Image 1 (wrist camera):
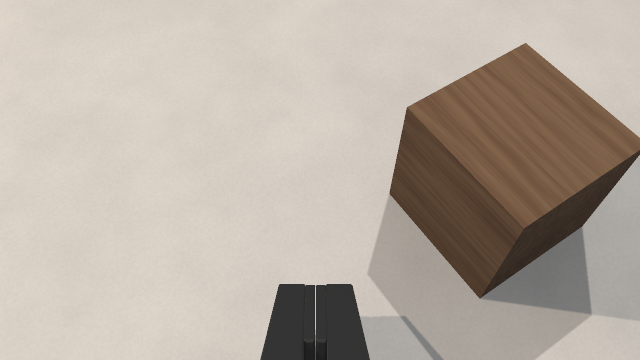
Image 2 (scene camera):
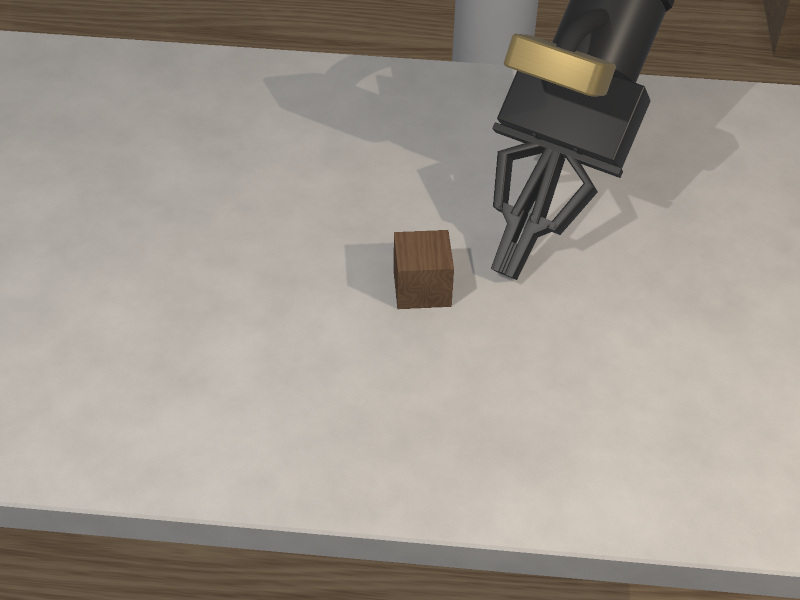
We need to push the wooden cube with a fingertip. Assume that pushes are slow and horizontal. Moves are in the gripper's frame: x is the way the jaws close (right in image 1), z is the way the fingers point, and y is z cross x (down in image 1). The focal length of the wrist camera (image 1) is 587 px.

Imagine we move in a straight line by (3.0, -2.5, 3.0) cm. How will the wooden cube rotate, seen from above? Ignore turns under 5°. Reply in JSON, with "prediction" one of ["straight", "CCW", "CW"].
{"prediction": "CW"}

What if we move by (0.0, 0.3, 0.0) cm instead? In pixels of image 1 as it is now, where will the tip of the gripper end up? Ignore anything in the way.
(315, 321)

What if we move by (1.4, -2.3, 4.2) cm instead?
(362, 177)
